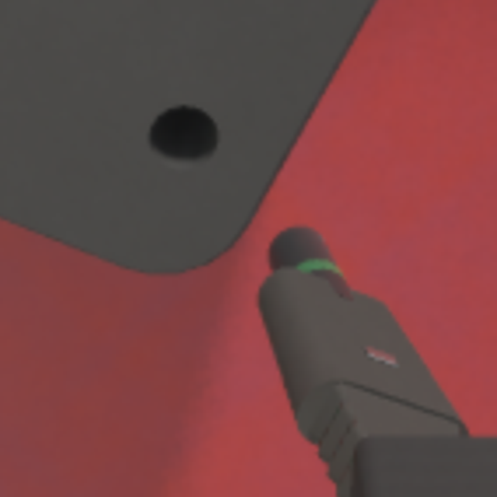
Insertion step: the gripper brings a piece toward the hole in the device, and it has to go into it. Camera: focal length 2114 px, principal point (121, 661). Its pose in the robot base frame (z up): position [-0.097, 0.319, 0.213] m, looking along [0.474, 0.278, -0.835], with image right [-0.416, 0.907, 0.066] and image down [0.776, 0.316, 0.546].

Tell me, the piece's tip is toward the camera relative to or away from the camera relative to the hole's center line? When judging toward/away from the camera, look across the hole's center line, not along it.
Away
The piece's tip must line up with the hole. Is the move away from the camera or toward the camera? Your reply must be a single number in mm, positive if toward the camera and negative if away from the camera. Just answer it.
10.9
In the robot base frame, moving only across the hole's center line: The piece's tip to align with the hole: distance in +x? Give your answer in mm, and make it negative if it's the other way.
-4.4
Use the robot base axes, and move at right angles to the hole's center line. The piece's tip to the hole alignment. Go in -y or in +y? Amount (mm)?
-y, 13.6 mm
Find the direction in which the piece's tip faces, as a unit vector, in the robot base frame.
[-0.02, -0.10, -1.00]
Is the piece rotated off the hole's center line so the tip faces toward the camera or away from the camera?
Away
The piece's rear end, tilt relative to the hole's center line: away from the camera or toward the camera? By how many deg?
Toward, 4°
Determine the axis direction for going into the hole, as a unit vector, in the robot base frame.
[-0.16, 0.00, -0.99]
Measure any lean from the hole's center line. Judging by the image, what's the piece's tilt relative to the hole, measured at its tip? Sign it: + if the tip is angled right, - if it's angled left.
-9°
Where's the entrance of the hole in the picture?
(183, 138)
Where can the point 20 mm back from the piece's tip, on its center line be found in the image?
(346, 354)
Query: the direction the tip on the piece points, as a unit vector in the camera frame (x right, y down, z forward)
[-0.15, -0.59, 0.80]
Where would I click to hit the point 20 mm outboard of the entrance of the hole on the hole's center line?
(188, 252)
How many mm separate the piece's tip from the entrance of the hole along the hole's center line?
3.3 mm
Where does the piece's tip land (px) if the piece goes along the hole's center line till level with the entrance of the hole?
(293, 233)
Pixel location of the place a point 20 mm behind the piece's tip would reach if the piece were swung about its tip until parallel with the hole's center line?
(310, 373)
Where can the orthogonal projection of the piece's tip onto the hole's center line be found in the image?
(184, 155)
